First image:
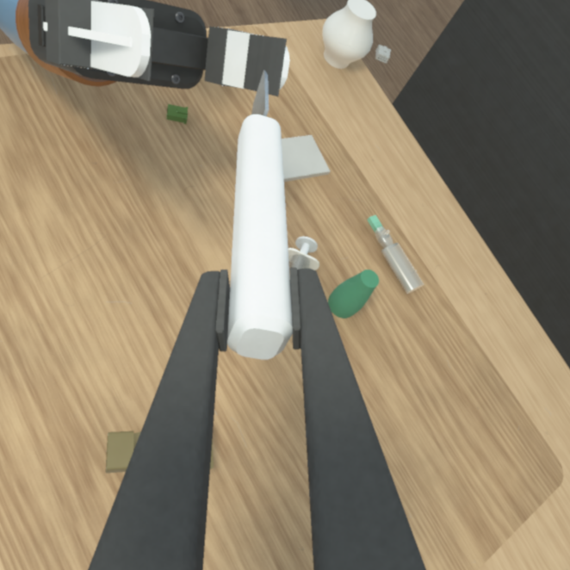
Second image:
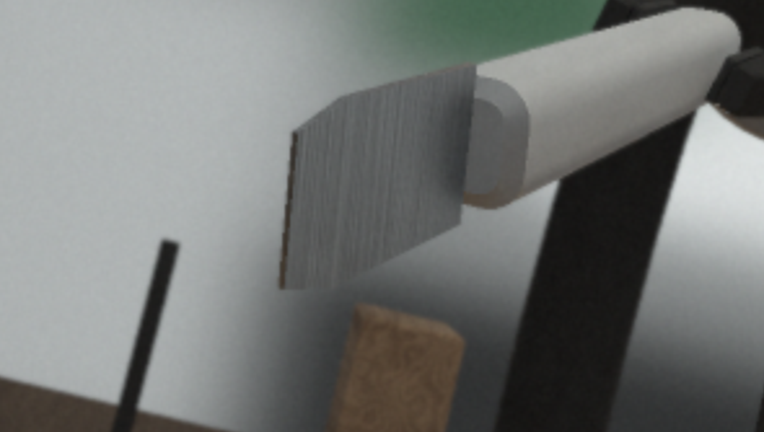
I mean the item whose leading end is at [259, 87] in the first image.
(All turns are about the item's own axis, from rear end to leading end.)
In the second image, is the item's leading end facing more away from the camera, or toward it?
Toward
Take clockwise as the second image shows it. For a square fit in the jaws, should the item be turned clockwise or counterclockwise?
Clockwise
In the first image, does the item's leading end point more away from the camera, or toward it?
Away
